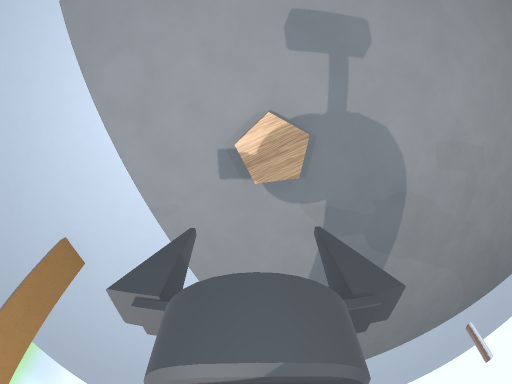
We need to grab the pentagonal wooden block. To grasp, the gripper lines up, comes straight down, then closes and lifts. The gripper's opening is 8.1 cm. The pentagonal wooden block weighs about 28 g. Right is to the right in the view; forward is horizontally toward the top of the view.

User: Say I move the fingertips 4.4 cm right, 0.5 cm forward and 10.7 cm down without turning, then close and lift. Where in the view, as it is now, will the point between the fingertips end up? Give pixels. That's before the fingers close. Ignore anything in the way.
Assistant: (294, 171)

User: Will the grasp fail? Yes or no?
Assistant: Yes

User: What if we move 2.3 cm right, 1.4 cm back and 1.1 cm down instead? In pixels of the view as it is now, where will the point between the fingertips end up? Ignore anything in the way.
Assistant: (286, 238)

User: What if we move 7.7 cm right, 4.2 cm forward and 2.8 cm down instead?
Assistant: (357, 160)
